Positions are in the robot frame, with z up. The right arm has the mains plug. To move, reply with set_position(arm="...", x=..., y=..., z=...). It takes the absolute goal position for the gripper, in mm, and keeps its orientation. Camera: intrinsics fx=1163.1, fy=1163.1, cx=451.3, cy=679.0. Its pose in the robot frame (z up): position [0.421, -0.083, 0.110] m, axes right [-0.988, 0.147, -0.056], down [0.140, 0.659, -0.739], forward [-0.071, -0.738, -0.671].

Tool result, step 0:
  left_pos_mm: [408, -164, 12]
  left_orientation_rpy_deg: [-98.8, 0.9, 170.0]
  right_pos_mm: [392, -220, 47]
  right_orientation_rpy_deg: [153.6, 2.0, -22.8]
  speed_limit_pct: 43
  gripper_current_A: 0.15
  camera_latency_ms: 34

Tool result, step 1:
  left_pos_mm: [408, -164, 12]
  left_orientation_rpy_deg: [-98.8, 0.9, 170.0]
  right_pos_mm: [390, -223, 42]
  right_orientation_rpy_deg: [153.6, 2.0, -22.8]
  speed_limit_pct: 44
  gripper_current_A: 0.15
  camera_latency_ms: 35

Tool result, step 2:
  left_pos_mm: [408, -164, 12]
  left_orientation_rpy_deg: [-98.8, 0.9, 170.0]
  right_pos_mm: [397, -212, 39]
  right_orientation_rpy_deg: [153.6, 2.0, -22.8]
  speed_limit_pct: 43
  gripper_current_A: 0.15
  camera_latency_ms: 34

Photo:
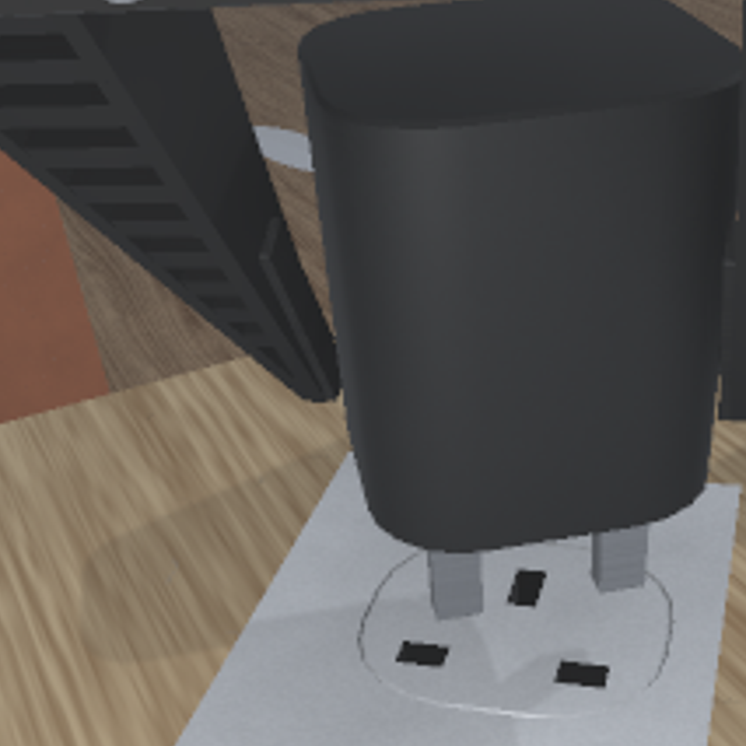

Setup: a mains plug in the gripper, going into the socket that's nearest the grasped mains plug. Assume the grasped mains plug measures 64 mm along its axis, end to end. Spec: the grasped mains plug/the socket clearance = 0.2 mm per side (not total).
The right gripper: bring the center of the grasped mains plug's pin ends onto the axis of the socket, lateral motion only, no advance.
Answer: set_position(arm="right", x=399, y=-207, z=39)
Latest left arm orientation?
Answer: [-98.8, 0.9, 170.0]
